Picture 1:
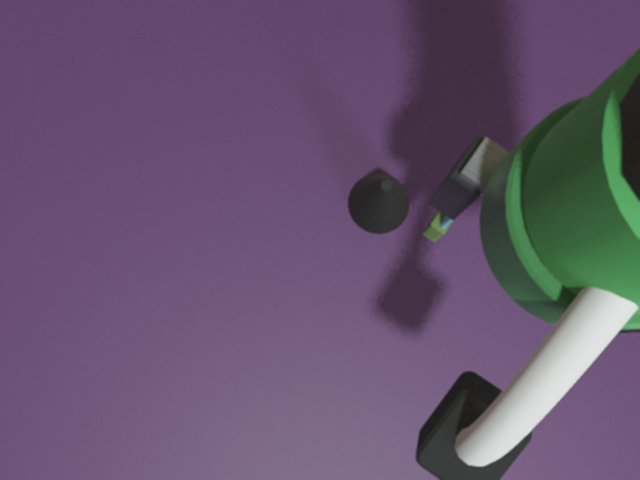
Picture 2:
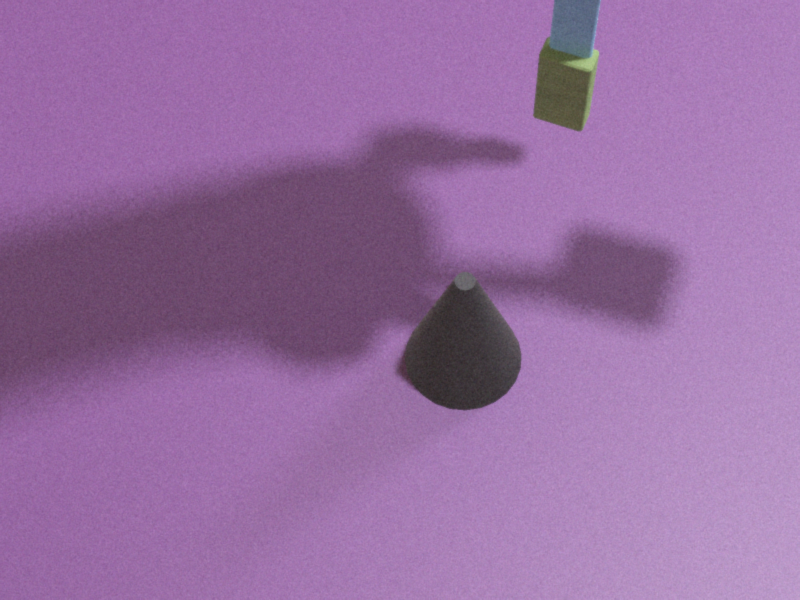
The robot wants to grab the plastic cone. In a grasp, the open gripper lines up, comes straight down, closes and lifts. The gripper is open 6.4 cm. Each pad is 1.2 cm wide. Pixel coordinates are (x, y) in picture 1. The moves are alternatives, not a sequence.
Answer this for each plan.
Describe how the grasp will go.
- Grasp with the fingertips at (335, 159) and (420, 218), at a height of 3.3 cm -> It's held firmly, and lifts cleanly.
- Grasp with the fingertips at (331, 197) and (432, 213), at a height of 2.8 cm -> It's held firmly, and lifts cleanly.
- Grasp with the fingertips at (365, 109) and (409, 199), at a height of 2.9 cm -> A finger catches its edge, and pushes it aside.
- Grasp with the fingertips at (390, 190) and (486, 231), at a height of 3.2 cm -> A finger hits the plastic cone on the way in.
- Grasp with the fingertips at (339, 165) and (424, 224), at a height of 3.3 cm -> It's held firmly, and lifts cleanly.
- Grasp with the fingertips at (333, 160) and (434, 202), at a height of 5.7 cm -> The fingers miss it, and close on air.
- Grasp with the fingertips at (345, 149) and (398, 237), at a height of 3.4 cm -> It's held firmly, and lifts cleanly.
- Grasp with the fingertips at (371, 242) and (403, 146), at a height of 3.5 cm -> It's held firmly, and lifts cleanly.
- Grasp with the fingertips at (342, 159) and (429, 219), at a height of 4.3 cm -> It's held firmly, and lifts cleanly.
